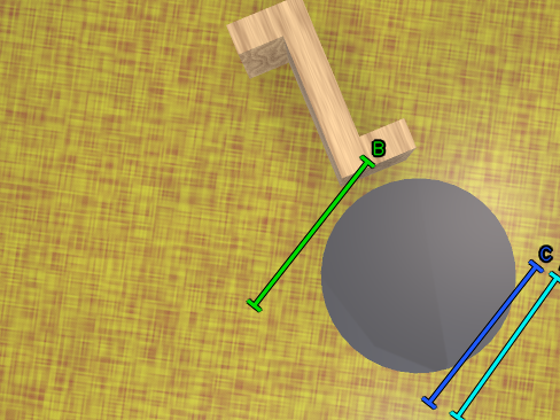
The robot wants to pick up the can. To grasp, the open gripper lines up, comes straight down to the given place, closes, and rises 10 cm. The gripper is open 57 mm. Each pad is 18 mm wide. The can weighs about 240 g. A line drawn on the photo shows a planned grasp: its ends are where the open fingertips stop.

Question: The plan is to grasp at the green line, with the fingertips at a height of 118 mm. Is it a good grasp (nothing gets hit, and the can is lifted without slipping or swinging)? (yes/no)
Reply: no
